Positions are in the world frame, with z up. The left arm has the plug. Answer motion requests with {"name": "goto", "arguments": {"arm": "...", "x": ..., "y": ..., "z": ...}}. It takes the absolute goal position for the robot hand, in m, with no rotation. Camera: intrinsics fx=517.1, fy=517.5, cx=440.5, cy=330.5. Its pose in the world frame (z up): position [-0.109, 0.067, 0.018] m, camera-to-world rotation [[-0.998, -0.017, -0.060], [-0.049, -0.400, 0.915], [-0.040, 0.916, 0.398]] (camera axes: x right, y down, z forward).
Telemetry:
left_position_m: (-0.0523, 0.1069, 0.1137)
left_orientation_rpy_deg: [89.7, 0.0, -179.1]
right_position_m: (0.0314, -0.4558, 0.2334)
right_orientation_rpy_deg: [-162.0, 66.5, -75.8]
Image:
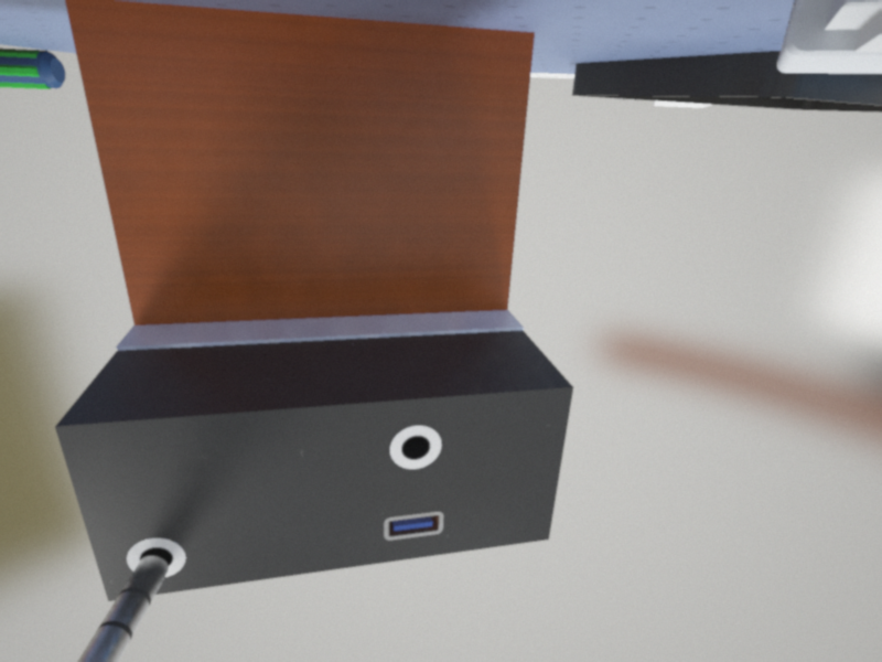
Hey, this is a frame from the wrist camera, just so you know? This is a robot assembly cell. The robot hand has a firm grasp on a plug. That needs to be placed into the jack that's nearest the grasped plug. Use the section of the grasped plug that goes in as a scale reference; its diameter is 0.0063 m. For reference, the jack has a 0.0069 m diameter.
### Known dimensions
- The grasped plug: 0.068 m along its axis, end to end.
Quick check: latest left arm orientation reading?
[89.7, 0.0, -179.1]
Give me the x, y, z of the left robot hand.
(-0.0523, 0.1069, 0.1137)
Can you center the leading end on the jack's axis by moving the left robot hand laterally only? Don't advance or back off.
{"name": "goto", "arguments": {"arm": "left", "x": -0.0524, "y": 0.1069, "z": 0.1129}}
